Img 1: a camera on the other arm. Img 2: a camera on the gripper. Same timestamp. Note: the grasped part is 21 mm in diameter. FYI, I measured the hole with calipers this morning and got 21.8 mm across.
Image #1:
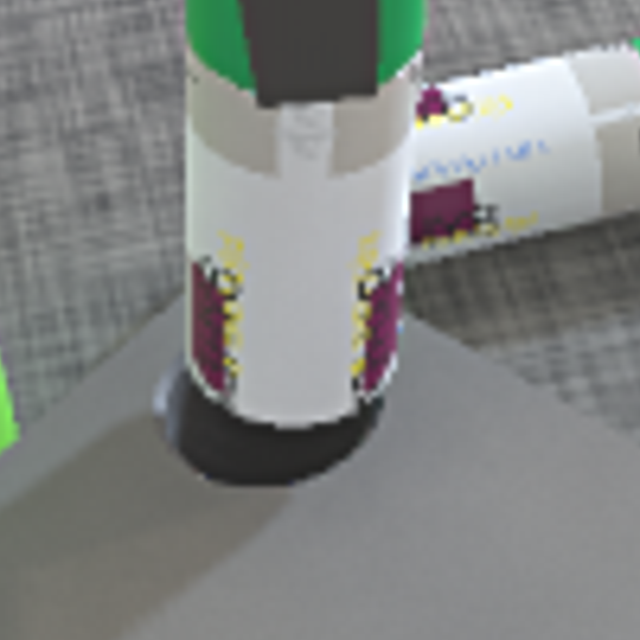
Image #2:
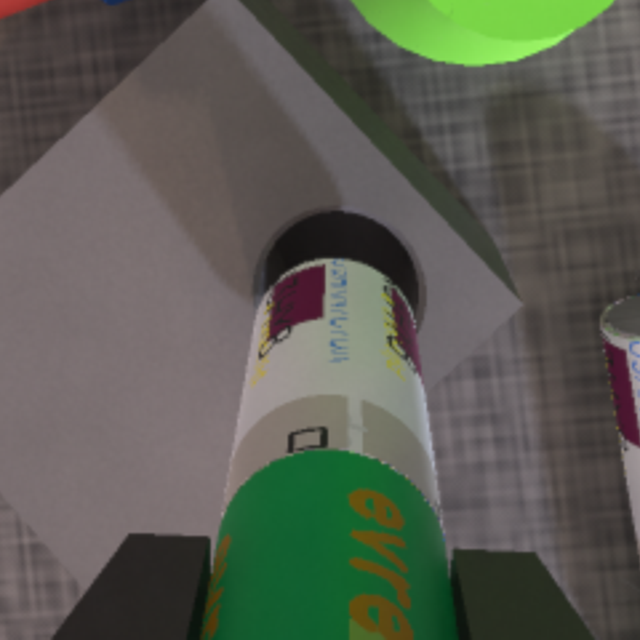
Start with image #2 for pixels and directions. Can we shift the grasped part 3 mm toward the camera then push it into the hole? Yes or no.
No. Tilt the grasped part's rear end 7° toward the camera, pivoting on its leading end. Then make that move, and push it straight in.
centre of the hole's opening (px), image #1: [268, 398]
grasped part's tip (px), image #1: [291, 349]
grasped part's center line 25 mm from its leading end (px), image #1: [298, 164]
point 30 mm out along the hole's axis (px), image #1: [237, 188]
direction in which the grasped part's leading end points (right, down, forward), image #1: [-0.09, 0.66, 0.75]
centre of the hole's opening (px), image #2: [338, 292]
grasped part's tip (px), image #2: [334, 335]
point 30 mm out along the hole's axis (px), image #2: [335, 384]
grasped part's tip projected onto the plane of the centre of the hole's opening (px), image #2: [335, 314]
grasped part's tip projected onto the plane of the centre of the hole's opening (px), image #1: [298, 398]
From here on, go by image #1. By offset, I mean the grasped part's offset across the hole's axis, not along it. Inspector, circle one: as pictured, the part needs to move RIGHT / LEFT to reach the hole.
Left
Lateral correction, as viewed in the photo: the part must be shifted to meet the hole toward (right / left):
Left
